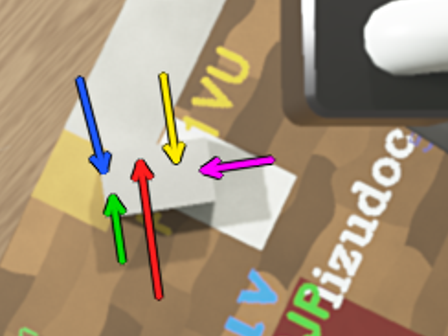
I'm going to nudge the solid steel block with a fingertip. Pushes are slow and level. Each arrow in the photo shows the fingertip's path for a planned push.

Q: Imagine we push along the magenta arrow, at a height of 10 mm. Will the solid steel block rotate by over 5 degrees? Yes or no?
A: No

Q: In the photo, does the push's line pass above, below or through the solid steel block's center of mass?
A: Through it

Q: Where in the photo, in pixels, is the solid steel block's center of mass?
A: [157, 177]

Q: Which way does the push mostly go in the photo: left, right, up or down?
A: left

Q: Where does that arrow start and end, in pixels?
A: From [271, 159] to [203, 170]
